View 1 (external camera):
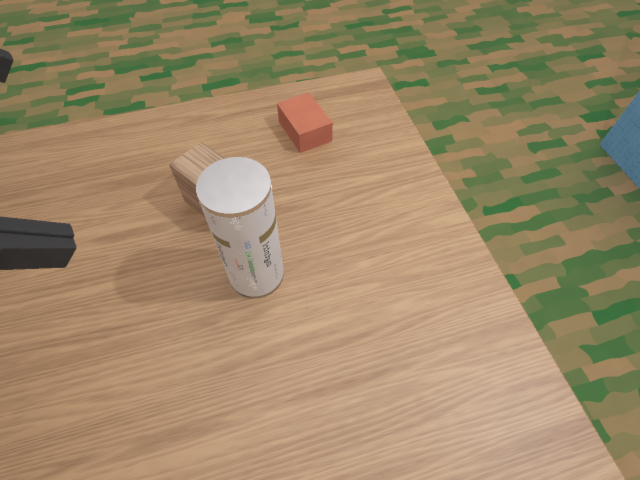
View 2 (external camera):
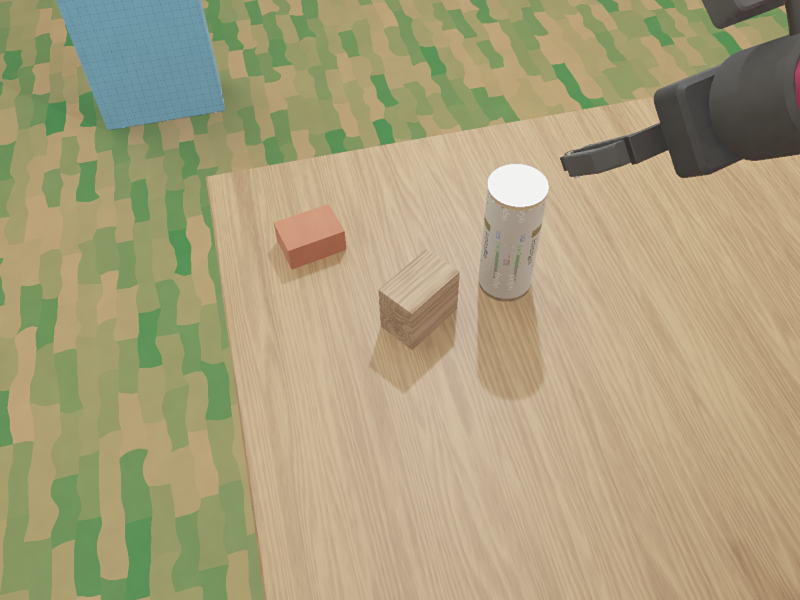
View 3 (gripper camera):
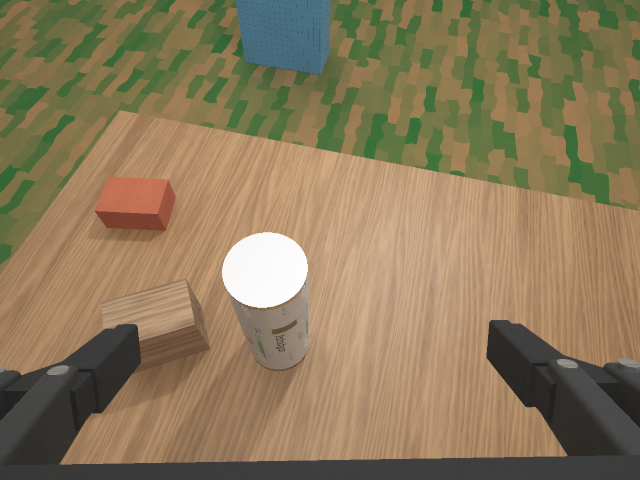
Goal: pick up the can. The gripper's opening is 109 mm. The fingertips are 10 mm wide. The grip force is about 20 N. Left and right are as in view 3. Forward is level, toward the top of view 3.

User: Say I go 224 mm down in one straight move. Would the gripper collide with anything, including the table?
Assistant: No
